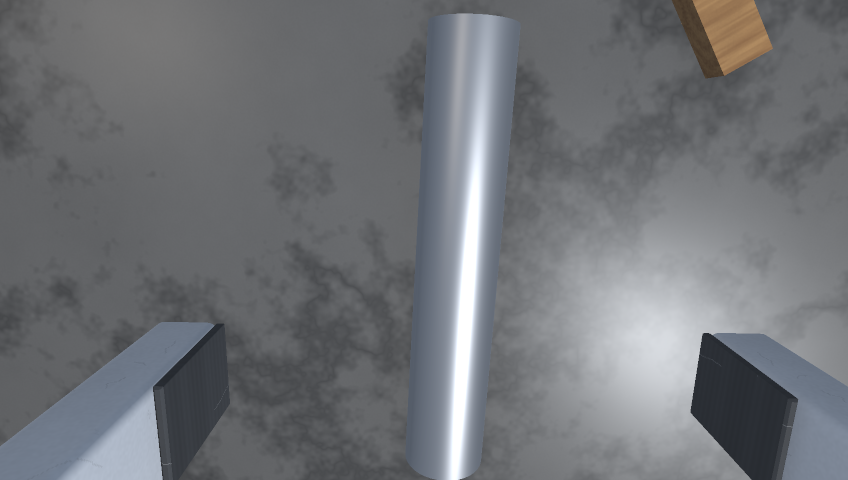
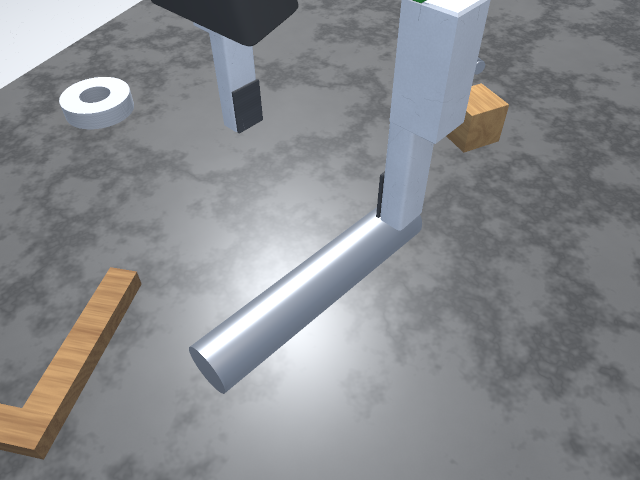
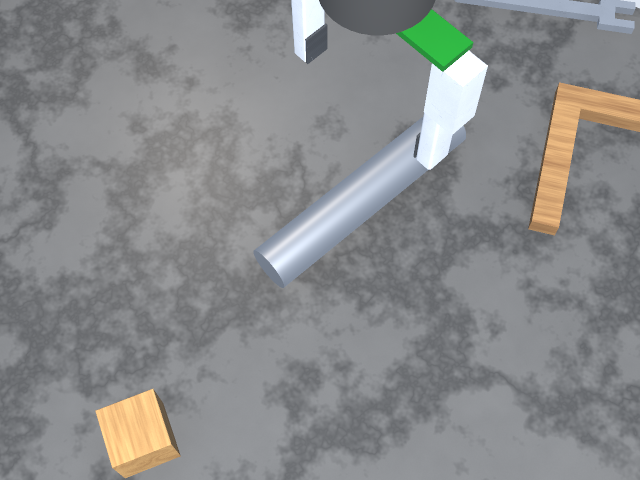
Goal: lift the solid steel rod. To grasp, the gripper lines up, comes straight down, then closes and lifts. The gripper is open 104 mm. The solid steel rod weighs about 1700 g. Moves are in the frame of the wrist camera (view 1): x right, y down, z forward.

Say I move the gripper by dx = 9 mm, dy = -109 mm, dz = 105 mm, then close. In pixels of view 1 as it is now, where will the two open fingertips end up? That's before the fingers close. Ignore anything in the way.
(342, 49) and (585, 55)

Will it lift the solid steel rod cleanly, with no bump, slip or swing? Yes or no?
No
